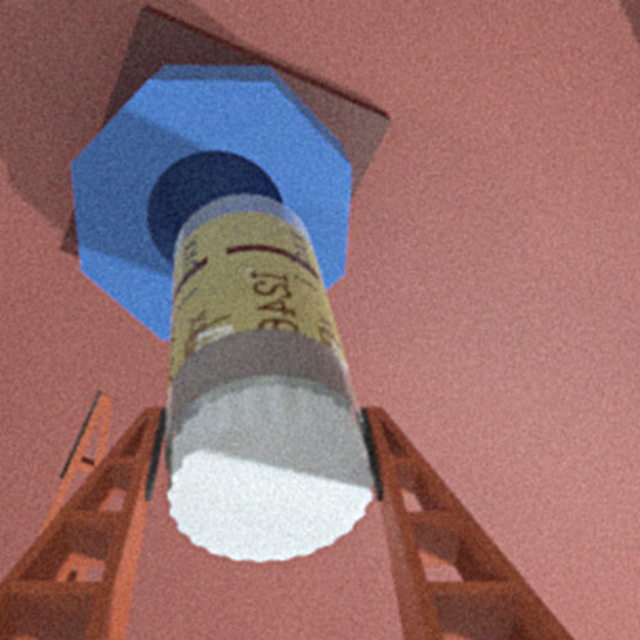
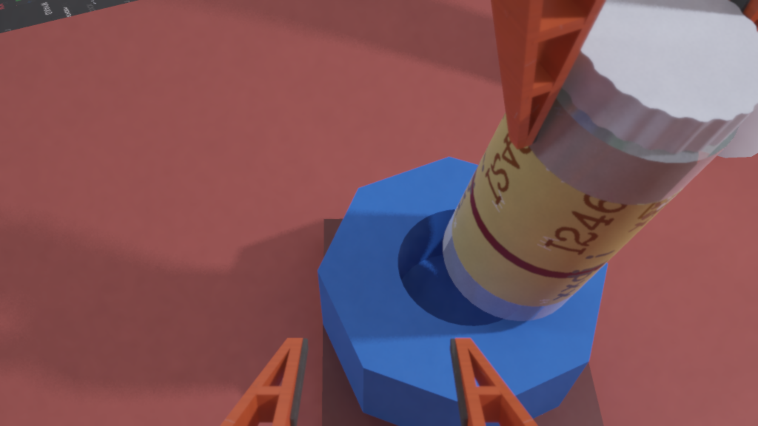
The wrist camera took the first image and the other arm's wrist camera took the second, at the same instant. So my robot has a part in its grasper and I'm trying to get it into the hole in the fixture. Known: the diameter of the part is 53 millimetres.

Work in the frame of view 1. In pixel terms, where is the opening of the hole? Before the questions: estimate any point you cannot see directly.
(216, 218)

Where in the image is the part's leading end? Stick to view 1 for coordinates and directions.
(243, 254)

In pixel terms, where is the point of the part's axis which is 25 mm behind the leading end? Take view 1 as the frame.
(247, 289)

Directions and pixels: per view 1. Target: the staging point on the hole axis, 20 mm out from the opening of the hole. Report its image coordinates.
(212, 236)

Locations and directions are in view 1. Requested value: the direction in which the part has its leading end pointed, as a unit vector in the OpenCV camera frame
[-0.08, -0.53, 0.84]

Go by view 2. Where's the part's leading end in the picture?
(508, 258)

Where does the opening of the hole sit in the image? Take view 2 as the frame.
(466, 263)

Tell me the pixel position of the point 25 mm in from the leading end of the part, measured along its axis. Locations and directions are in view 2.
(531, 226)

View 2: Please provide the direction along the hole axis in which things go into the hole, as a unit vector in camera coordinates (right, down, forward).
[-0.02, 0.59, 0.81]

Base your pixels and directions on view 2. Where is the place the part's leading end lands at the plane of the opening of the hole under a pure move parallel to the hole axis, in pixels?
(503, 274)

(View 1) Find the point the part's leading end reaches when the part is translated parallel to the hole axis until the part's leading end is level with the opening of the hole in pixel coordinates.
(244, 243)

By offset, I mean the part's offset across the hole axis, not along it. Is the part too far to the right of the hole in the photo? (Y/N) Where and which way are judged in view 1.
Y

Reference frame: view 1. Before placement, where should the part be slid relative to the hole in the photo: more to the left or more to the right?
It should be slid more to the left.

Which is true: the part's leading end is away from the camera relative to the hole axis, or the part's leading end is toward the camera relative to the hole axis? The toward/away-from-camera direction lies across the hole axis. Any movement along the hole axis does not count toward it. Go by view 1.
Away

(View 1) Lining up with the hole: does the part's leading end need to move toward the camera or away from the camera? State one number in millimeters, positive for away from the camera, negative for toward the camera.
-9

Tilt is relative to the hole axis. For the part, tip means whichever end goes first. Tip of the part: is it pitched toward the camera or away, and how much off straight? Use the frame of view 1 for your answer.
Toward, 8°
